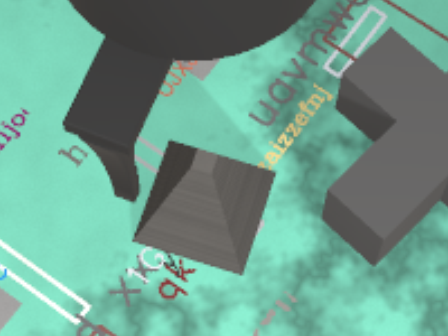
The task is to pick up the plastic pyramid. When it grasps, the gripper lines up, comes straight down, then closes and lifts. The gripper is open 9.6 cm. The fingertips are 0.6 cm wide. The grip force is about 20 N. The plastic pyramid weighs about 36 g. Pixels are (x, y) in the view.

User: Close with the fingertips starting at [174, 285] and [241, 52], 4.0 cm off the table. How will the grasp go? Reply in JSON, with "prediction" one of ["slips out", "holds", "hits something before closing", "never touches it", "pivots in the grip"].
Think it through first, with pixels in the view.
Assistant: Way in: clear.
The fingers overlap it by 0.9 cm from their tips.
Width at the pads: 1.4 cm
Once gripped, the pads press on it about 20° from head-on.
Weight: about 36 g
Center of mass: [205, 193], 0.1 cm horizontally from the middle of where it's gripped
The pads can hold that.
Answer: {"prediction": "holds"}
